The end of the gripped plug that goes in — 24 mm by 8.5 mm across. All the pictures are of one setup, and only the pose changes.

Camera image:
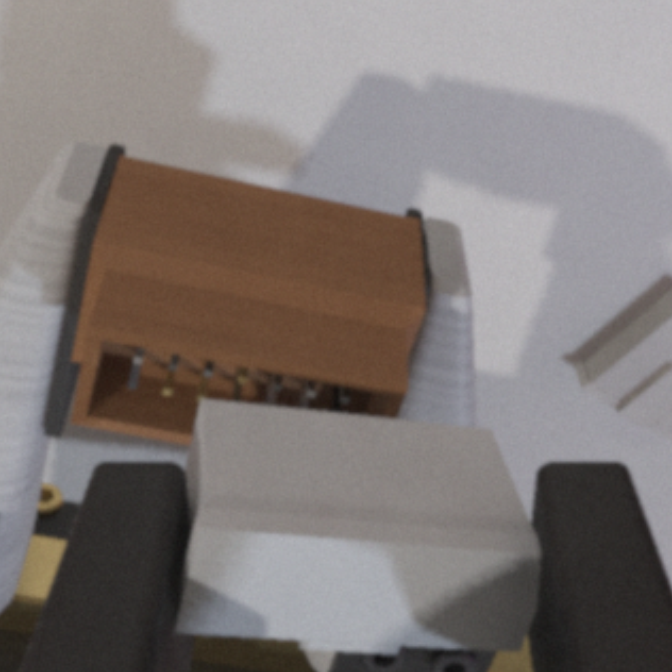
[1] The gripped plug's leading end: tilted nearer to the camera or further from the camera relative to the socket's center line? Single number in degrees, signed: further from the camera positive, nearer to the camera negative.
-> +9
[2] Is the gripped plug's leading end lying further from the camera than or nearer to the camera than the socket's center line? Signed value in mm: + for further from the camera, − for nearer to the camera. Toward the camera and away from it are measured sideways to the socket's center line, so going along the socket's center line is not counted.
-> -0.7
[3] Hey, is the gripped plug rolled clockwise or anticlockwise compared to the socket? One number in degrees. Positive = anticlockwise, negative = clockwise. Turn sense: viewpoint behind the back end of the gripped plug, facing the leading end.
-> 0
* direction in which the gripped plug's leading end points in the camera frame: [-0.16, -0.38, 0.91]
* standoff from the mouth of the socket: 5.5 mm

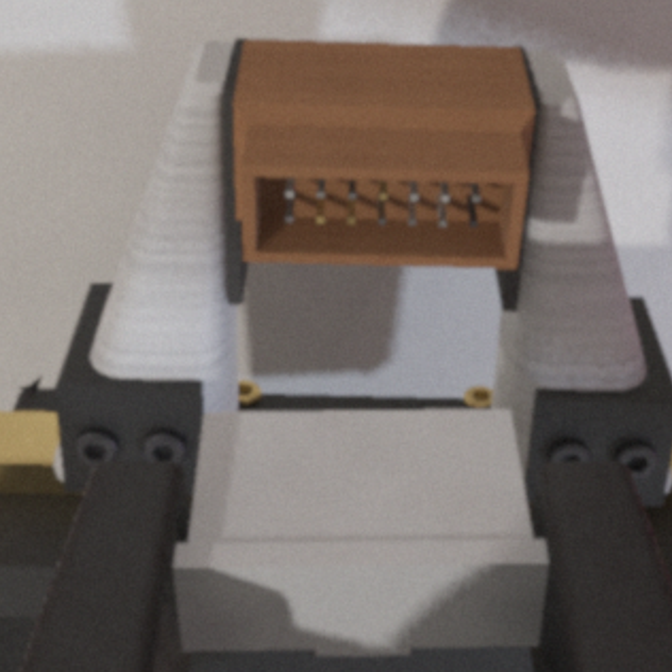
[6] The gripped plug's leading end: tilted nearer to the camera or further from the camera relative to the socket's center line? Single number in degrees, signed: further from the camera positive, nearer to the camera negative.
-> 0
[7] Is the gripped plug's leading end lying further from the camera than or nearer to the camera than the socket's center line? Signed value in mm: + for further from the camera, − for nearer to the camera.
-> +4.5
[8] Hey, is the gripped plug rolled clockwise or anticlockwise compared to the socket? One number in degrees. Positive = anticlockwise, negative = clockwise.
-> +1
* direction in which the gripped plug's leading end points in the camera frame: [-0.02, -0.51, 0.86]
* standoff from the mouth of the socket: 24.4 mm

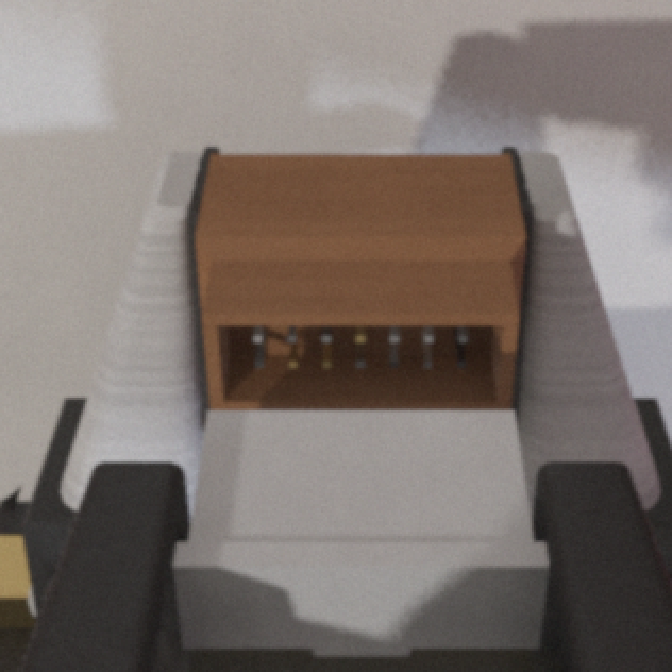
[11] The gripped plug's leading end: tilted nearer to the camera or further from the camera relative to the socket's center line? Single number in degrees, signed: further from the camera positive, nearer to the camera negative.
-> 0
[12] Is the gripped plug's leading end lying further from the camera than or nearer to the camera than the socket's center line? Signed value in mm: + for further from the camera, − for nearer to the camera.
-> -0.2
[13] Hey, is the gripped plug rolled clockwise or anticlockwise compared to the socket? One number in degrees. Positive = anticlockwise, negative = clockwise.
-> 0
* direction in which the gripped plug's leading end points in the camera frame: [0.00, -0.52, 0.85]
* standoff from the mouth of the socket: 9.5 mm

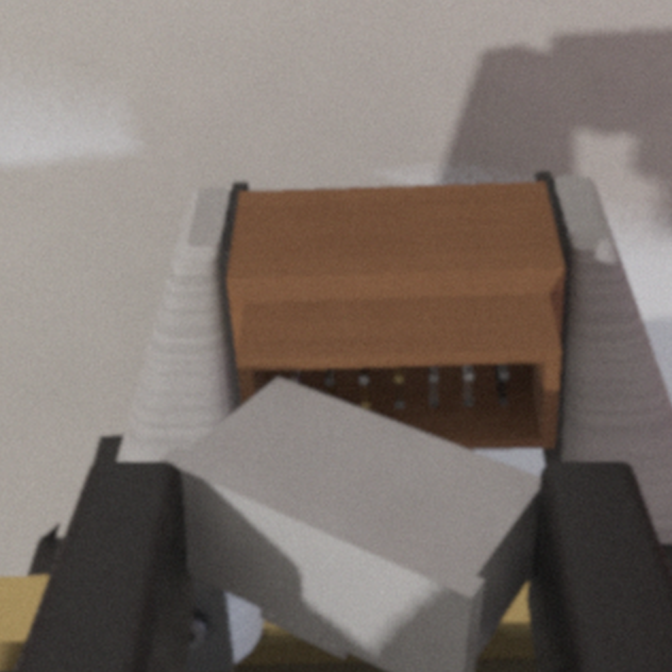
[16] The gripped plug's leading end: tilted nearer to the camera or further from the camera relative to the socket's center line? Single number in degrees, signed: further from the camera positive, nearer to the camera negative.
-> +15
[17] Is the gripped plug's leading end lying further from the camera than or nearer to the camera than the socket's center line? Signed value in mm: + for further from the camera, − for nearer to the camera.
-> +0.1
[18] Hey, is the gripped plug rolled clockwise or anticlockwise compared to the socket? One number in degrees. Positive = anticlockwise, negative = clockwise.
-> -2
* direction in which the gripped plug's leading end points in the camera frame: [0.50, -0.26, 0.82]
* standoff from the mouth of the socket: 6.8 mm

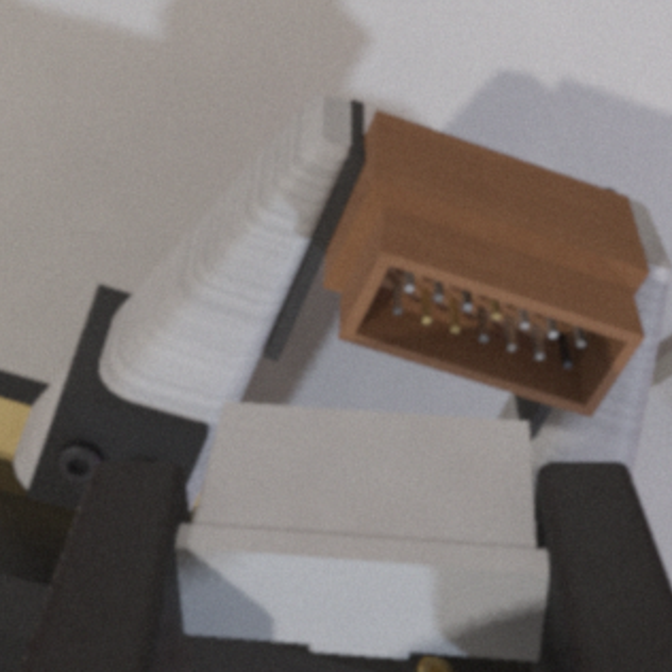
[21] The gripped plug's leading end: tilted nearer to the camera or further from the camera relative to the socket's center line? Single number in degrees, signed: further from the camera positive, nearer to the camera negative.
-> +2
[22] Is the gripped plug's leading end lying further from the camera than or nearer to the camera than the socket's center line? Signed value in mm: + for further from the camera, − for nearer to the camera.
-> -5.1
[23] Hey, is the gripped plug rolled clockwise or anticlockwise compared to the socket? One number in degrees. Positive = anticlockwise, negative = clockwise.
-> +21
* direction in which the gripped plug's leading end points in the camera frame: [0.08, -0.48, 0.87]
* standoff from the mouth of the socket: 18.4 mm

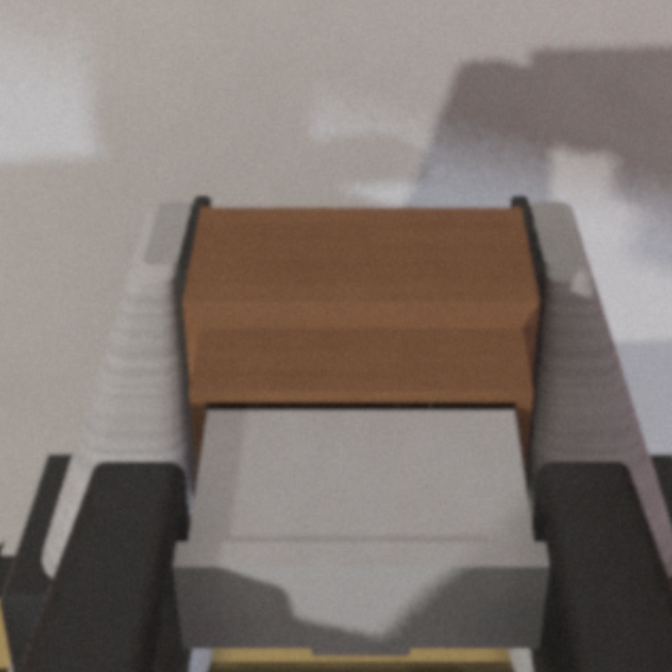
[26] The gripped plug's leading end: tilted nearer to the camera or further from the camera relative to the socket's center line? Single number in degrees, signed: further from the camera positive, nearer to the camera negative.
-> 0
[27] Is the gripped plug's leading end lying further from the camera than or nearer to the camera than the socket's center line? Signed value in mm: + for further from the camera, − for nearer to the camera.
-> 0.0
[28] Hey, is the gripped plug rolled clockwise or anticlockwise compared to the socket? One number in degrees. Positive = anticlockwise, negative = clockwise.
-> 0
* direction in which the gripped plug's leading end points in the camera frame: [0.00, -0.52, 0.85]
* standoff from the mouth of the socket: 0.4 mm
